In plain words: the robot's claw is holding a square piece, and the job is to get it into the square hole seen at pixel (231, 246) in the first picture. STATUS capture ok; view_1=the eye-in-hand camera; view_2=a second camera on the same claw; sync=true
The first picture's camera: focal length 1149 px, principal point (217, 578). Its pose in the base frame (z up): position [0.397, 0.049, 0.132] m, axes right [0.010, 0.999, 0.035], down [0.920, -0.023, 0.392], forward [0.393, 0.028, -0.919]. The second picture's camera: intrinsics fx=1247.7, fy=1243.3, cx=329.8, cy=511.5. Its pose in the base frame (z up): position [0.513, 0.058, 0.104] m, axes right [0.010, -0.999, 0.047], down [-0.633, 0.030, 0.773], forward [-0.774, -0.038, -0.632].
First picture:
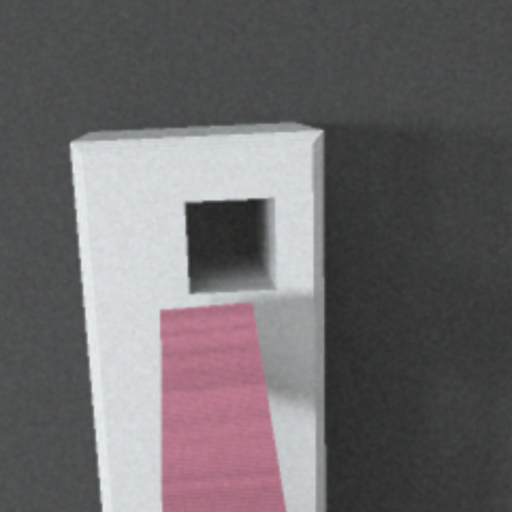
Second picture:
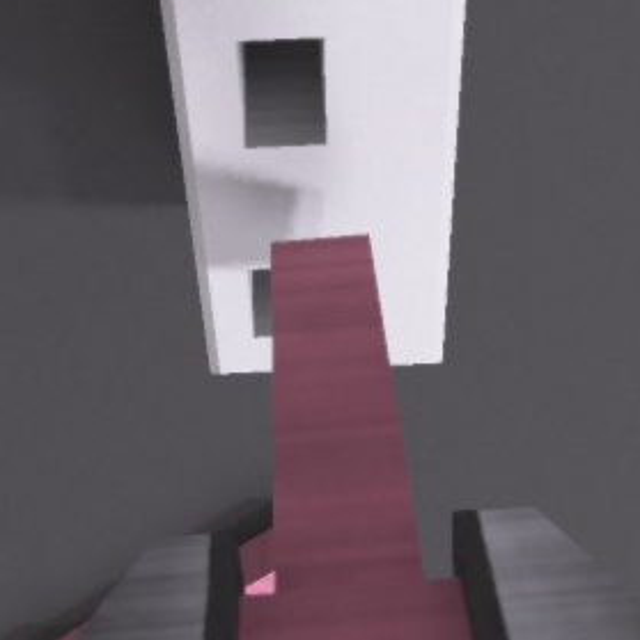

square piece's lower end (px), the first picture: (209, 348)
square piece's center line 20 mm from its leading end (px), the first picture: (217, 433)
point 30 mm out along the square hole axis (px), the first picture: (245, 286)
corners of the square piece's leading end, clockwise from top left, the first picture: (160, 309), (252, 301), (257, 384), (169, 392)
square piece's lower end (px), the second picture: (323, 282)
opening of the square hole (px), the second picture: (295, 302)
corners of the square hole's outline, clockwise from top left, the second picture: (246, 269), (339, 265), (340, 333), (253, 337)
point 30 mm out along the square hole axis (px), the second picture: (303, 494)
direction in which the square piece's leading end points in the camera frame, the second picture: [-0.04, -0.60, 0.80]
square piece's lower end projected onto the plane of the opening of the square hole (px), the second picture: (320, 232)
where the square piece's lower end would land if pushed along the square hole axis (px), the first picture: (207, 333)
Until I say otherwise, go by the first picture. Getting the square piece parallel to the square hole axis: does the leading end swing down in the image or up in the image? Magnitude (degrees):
14 degrees down
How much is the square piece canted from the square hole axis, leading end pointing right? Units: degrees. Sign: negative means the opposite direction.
0
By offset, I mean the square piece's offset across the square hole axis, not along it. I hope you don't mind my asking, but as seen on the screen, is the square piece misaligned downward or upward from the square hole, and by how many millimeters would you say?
Downward, 10.4 mm
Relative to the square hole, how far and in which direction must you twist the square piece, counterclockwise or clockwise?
Twist it 2° clockwise.
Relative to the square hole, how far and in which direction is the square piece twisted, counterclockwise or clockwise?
It's twisted 2° counterclockwise.
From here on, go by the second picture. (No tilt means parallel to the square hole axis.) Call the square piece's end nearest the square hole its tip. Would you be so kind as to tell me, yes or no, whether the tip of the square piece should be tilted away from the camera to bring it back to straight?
No
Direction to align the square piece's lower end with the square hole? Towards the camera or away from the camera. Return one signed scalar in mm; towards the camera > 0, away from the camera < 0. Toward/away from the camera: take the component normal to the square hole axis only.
-10.2
